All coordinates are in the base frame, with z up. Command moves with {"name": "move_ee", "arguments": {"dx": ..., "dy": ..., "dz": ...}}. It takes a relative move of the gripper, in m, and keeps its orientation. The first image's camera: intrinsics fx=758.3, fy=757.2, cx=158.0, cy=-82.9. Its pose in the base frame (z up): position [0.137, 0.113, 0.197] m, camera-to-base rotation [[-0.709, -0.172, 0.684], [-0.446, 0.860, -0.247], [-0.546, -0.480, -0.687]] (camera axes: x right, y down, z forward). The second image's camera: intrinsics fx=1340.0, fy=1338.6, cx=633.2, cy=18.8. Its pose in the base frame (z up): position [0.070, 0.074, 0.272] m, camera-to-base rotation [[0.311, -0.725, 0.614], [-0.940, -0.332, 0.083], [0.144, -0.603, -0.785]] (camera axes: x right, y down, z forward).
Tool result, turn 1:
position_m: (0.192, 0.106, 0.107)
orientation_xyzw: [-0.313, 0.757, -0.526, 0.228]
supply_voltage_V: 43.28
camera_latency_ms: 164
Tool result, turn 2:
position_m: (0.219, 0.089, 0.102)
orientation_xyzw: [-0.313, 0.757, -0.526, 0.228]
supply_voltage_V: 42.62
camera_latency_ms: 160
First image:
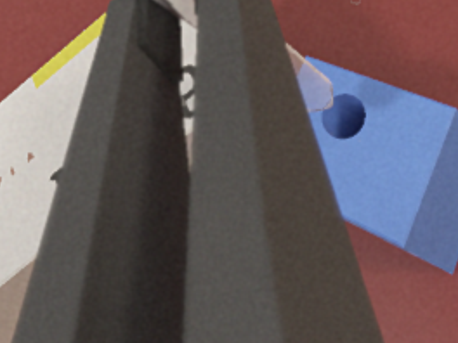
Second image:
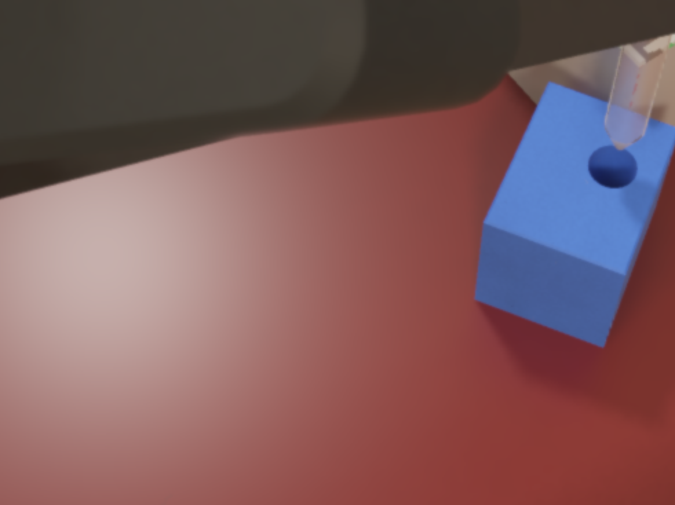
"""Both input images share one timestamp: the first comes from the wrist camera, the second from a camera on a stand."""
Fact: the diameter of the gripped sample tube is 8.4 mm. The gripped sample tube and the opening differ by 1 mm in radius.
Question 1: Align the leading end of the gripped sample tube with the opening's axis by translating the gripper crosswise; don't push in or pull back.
{"name": "move_ee", "arguments": {"dx": -0.001, "dy": 0.000, "dz": 0.000}}
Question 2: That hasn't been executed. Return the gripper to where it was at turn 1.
{"name": "move_ee", "arguments": {"dx": -0.027, "dy": 0.017, "dz": 0.005}}
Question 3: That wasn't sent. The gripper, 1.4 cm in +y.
{"name": "move_ee", "arguments": {"dx": 0.000, "dy": 0.014, "dz": 0.000}}
